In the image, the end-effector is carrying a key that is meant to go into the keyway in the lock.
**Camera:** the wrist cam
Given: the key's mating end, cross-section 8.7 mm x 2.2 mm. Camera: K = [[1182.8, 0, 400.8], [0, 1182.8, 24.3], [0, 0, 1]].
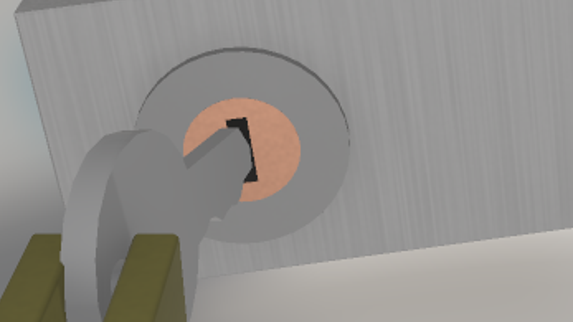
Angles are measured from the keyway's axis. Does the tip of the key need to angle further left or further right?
Further left
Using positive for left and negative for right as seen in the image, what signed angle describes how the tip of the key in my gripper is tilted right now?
-17°
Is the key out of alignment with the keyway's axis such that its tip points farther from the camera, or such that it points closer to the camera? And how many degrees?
farther, 8°
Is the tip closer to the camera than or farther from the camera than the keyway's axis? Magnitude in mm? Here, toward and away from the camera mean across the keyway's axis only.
closer, 5.0 mm
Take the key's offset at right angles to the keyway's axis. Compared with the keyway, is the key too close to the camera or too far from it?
Too close
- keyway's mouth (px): (242, 150)
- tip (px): (241, 157)
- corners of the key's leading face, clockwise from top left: (231, 146), (249, 146), (252, 167), (234, 168)
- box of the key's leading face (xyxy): [231, 146, 252, 168]
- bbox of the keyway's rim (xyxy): [225, 116, 258, 183]
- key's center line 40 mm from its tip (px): (85, 299)
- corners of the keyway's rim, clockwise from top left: (225, 119), (246, 116), (258, 181), (237, 183)
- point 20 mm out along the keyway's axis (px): (231, 235)
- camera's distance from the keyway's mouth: 15.1 cm
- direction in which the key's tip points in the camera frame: [0.19, -0.19, 0.96]
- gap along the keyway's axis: 11.0 mm
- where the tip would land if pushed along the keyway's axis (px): (247, 115)
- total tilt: 18°
